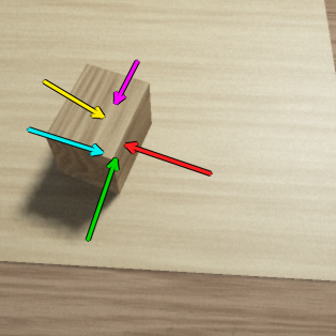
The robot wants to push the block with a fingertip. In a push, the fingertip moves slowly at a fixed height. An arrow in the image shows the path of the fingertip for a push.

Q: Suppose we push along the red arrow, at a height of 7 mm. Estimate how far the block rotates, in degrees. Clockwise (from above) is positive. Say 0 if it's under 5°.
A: 0
